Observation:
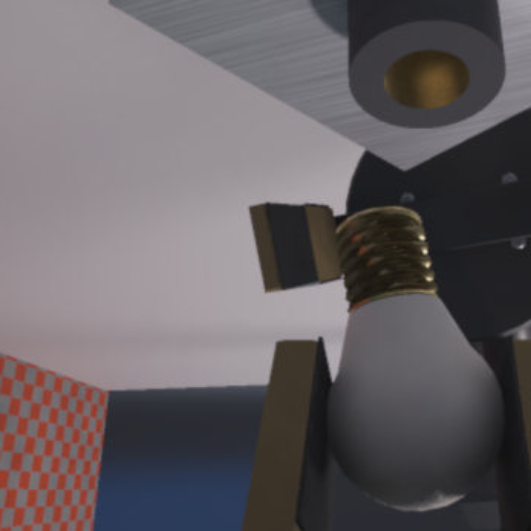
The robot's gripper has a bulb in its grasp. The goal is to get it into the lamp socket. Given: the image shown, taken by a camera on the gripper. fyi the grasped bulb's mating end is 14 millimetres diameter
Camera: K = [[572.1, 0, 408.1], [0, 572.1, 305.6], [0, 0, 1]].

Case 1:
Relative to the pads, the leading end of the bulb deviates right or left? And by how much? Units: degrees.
11° left
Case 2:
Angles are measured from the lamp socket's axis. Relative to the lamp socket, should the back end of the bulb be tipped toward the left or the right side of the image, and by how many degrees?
Toward the left side, 8 degrees
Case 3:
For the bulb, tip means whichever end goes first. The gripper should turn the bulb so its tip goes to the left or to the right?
So the tip goes to the right.
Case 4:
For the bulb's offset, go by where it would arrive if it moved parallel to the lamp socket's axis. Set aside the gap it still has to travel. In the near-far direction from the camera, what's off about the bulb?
It's too near the camera.
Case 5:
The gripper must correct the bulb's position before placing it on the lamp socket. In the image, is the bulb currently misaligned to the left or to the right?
To the left
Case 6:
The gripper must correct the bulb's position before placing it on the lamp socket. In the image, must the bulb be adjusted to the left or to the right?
To the right
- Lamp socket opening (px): x=427, y=81
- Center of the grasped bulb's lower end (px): x=378, y=227
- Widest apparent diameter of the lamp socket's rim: 86 px
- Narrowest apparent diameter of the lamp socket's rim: 58 px
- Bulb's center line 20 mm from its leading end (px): x=402, y=350
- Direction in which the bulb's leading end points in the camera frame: [-0.19, -0.93, 0.31]
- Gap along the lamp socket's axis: 29.2 mm
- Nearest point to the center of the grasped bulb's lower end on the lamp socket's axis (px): x=436, y=232
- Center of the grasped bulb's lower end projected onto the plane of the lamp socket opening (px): x=373, y=72
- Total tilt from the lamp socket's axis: 8°
